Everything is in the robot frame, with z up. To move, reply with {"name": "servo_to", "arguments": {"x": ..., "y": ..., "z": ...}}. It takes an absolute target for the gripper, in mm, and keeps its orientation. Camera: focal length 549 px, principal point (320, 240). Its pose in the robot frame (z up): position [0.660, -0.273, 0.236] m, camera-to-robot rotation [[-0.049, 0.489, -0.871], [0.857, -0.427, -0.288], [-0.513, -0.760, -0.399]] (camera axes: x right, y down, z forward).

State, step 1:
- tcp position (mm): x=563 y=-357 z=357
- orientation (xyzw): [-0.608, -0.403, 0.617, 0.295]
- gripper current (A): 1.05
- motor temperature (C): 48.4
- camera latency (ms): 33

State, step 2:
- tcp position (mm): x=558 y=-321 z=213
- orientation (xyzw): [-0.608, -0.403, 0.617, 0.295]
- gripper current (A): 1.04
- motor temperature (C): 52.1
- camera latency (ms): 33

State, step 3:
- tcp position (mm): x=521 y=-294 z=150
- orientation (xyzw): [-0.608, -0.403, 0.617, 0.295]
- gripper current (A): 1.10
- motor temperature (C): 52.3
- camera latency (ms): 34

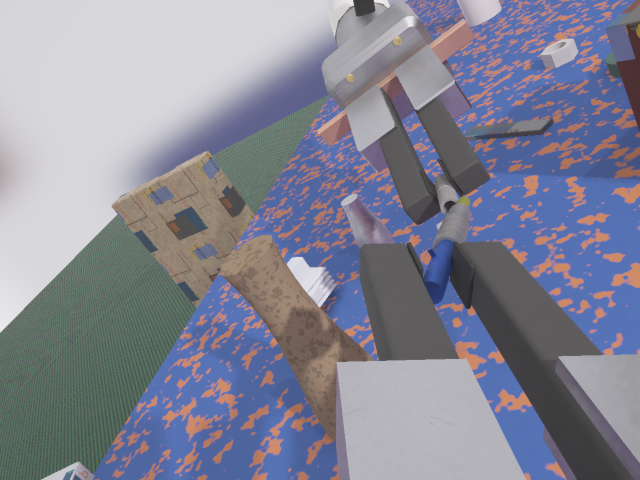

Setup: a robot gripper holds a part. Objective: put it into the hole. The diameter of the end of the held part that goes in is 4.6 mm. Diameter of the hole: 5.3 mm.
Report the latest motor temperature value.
52.3 C
